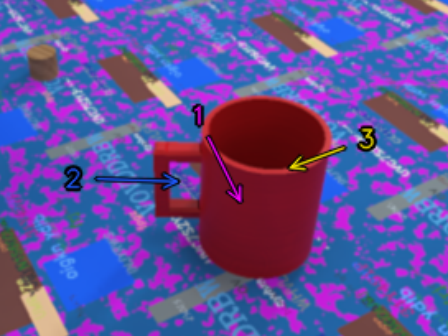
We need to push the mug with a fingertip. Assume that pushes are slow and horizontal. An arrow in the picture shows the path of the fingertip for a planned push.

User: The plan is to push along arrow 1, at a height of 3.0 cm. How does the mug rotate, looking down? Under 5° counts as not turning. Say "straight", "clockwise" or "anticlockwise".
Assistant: anticlockwise
